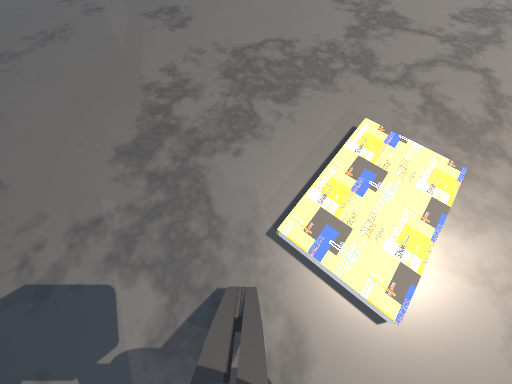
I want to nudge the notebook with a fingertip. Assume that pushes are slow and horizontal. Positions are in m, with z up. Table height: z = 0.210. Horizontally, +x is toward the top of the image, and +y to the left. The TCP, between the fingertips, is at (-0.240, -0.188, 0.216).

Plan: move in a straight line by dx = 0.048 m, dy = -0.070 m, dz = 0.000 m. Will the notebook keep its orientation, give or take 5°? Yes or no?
Yes

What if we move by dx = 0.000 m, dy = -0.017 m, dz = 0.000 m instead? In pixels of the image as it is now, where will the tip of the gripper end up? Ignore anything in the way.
(270, 293)

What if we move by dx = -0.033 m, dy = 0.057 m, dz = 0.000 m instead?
(134, 362)
